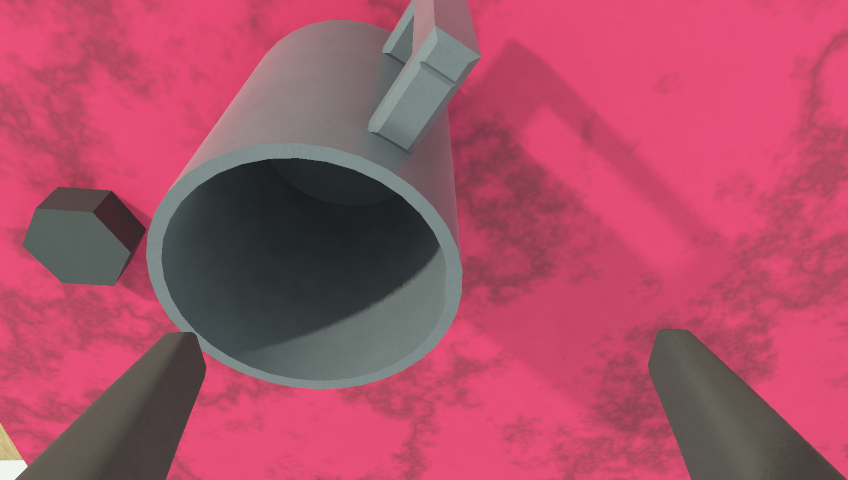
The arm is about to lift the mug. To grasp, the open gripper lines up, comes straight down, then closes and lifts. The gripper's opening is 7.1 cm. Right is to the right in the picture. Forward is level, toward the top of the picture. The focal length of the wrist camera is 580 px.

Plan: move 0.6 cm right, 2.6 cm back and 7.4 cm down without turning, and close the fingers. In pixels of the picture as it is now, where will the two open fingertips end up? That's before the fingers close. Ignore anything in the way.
[322, 226] and [568, 225]

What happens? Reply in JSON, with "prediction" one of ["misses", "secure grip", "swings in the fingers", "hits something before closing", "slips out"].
{"prediction": "secure grip"}
